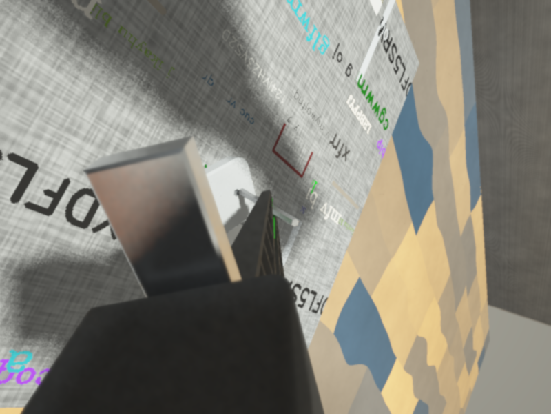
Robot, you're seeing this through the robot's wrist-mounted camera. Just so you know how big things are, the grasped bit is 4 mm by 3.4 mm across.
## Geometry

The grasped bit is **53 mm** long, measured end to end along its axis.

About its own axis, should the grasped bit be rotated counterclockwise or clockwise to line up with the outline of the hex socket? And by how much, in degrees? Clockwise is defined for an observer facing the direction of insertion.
Unclear from this view: somewhere between 31 deg clockwise and 12 deg counterclockwise. A closer look or another angle would help.
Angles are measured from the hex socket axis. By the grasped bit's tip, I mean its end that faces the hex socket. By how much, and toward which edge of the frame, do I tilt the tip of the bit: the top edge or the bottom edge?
8° toward the bottom edge
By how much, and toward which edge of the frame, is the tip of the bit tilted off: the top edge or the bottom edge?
8° toward the top edge
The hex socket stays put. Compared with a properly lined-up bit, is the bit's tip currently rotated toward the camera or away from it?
The tip is rotated 16° away from the camera.
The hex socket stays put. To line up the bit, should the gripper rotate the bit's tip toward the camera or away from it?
Rotate the tip 16° toward the camera.
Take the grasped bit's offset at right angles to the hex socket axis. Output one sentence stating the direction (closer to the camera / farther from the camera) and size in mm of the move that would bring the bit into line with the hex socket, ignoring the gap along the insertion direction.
Move it 1 mm closer to the camera.
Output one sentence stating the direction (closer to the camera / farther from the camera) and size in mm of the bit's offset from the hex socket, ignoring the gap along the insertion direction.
The bit is 1 mm farther from the camera.
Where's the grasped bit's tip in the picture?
[241, 191]
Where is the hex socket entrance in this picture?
[236, 192]
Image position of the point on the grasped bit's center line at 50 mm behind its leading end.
[291, 220]
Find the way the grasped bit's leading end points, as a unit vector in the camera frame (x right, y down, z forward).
[-0.50, -0.28, 0.82]
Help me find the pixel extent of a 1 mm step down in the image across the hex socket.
1.9
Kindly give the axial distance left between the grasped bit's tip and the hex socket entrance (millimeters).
2 mm
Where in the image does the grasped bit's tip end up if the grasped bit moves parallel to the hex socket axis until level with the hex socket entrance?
[239, 191]
